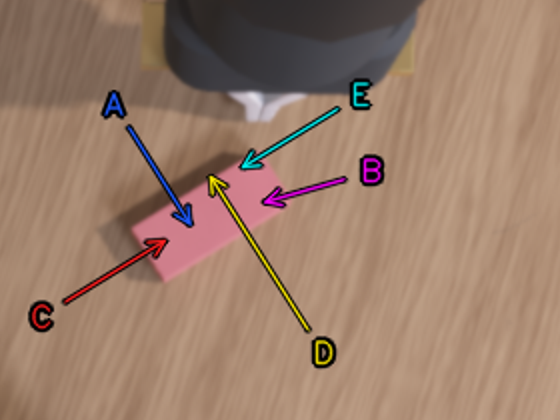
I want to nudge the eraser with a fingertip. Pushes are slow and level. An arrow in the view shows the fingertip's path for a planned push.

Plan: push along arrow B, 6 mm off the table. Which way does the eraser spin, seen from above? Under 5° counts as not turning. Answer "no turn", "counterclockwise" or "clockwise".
no turn

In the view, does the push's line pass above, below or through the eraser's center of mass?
Through it

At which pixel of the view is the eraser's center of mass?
[211, 217]

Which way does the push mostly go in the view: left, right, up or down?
left

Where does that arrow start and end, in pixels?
From [344, 179] to [265, 201]
